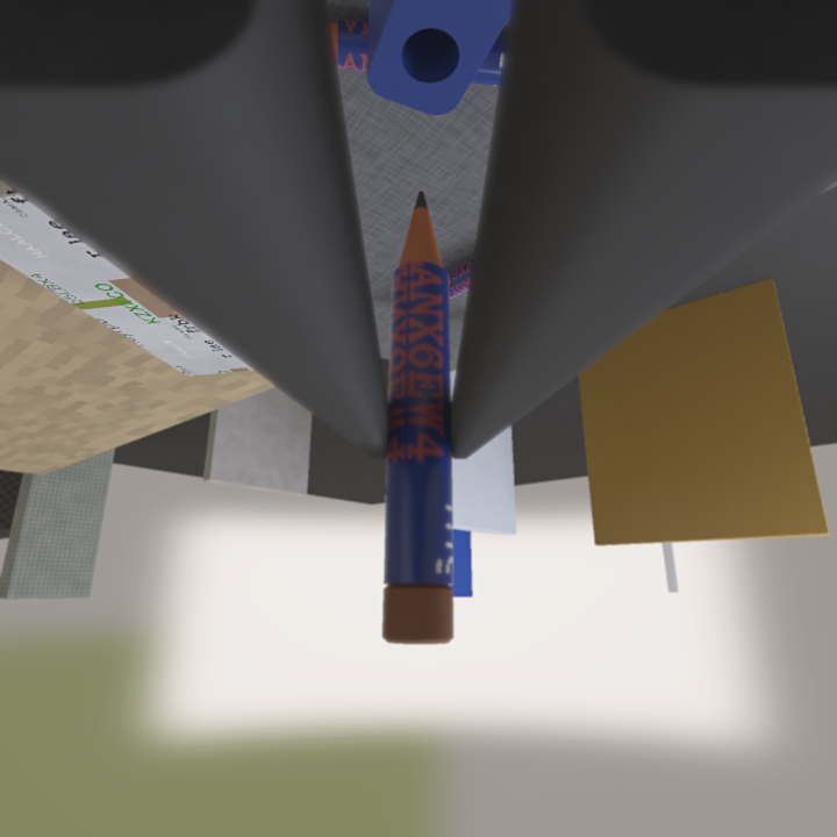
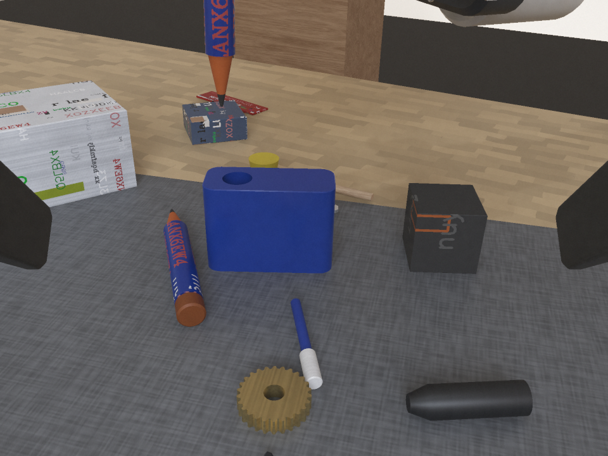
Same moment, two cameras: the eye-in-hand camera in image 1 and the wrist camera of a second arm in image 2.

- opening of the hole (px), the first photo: [430, 57]
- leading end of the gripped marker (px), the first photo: [421, 192]
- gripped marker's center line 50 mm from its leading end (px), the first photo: [419, 364]
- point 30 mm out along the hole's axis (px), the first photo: [431, 144]
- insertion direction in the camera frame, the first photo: [0.00, -0.96, 0.29]
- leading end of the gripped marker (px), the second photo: [221, 106]
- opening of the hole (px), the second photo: [237, 178]
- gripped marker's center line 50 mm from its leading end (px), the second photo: [219, 1]
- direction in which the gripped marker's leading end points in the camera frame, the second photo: [-0.05, 0.87, 0.49]
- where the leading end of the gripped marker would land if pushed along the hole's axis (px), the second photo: [225, 177]
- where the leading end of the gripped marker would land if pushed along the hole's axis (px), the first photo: [421, 76]

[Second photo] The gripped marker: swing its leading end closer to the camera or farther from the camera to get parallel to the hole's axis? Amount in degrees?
farther, 1 degree

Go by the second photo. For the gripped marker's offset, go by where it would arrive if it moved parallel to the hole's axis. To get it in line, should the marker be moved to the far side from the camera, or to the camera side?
To the camera side, 0.9 mm.

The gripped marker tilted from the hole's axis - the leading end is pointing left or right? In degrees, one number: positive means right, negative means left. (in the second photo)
-2

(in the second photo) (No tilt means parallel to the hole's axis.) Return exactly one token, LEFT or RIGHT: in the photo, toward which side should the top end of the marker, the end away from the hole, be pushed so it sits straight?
LEFT
